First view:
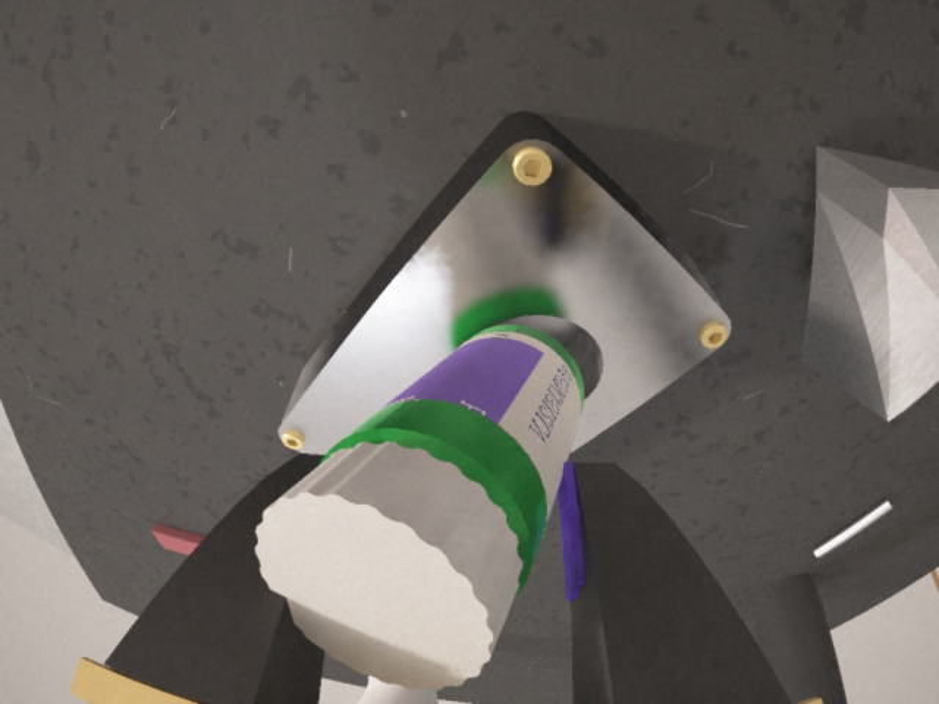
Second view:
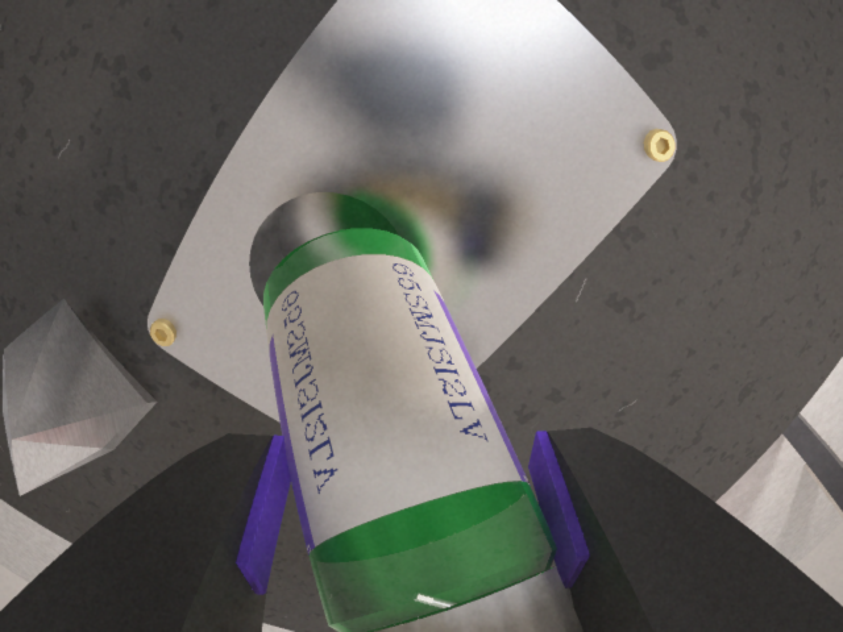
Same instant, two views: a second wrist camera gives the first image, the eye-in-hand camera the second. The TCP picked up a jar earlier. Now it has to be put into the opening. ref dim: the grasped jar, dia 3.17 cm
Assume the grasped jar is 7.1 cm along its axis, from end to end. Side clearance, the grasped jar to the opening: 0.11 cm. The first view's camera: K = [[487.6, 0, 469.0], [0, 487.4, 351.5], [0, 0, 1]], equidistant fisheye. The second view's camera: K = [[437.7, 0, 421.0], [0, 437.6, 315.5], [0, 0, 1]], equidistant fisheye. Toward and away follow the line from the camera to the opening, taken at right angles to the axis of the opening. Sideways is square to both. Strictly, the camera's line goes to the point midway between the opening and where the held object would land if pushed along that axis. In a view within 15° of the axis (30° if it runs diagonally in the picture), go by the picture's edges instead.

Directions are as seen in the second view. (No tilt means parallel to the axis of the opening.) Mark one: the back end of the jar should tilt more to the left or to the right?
left
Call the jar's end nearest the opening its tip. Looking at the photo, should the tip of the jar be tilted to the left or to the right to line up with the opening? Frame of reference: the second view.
To the right.
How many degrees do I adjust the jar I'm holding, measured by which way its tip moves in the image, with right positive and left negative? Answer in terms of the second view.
24°
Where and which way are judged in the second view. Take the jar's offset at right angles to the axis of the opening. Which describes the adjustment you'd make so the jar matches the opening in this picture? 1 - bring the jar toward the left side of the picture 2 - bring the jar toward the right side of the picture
1
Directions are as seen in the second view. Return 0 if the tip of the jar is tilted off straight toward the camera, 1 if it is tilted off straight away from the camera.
0
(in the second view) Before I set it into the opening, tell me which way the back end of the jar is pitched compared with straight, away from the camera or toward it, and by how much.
Away from the camera by 15°
